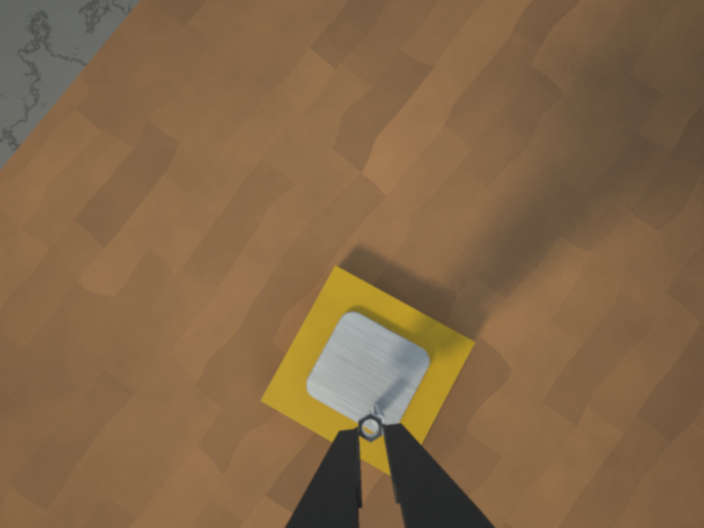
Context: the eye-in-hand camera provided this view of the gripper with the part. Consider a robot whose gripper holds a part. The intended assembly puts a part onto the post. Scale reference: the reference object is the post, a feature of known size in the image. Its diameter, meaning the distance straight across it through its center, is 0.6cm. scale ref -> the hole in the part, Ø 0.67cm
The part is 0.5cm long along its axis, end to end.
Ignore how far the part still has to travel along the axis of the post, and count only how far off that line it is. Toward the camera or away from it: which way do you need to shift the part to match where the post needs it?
Away
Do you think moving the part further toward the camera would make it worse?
Yes
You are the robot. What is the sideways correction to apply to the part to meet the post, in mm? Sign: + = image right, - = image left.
+3.6 mm
